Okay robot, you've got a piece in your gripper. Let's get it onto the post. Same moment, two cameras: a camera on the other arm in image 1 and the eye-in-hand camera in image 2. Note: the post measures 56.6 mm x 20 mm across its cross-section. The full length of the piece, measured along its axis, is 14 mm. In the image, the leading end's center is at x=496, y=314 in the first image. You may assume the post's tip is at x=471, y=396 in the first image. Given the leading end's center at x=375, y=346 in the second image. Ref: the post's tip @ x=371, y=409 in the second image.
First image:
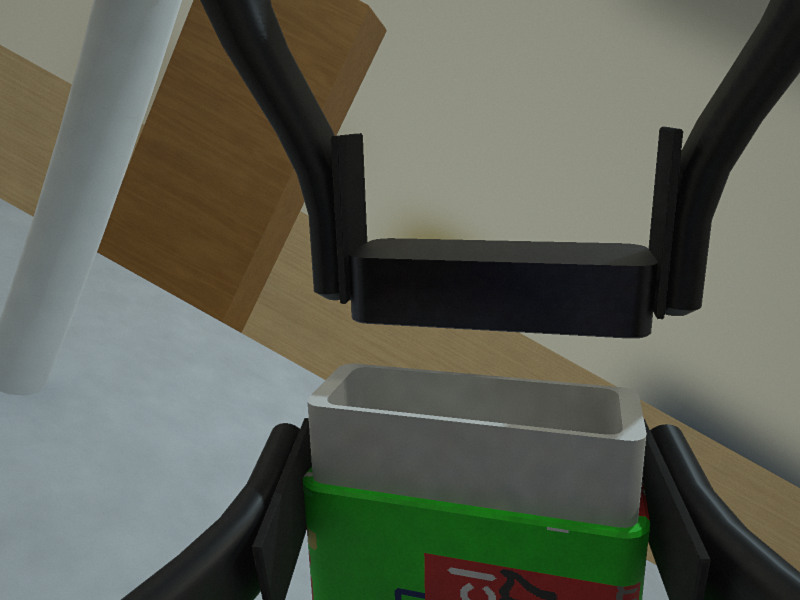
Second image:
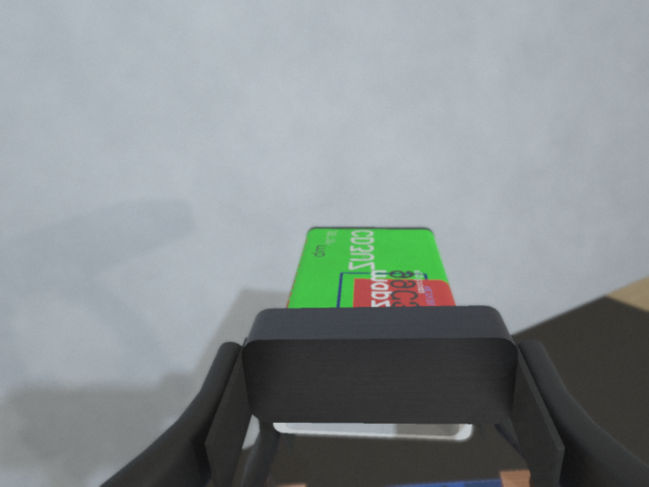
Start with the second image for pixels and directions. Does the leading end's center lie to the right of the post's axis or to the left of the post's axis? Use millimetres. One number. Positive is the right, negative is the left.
2
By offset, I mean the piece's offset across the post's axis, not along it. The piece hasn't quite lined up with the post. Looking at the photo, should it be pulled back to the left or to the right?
It should be pulled back to the left.
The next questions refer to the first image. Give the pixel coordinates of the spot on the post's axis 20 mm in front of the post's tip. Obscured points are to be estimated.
x=472, y=287
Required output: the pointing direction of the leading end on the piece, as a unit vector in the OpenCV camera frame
[0.02, 0.96, 0.27]
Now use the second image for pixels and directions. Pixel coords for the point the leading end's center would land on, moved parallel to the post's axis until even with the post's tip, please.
x=375, y=330
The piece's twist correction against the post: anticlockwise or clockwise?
The twist correction is clockwise.
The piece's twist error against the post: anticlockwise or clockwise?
The twist error is anticlockwise.
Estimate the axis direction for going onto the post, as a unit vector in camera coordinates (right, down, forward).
[0.08, -0.40, 0.91]
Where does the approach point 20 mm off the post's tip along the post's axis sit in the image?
x=371, y=466
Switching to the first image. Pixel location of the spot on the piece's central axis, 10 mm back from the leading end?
x=497, y=268
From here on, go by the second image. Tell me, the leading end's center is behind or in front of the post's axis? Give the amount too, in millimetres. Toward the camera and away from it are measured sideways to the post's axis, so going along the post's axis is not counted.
In front, 26 mm
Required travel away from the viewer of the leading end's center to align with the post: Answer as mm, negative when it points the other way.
26
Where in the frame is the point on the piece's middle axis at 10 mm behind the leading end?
x=376, y=371
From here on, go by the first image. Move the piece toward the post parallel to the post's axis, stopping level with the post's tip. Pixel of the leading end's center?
x=496, y=346
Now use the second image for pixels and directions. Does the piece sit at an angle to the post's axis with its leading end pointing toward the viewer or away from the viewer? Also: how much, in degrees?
Away, 0.8°
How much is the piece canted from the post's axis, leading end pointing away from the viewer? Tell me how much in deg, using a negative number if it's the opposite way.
0.8
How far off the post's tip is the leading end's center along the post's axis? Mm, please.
7 mm
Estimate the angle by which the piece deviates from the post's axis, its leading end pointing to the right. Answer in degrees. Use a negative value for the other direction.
0.0
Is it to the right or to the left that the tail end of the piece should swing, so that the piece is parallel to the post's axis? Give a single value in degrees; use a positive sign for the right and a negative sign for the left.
0.0
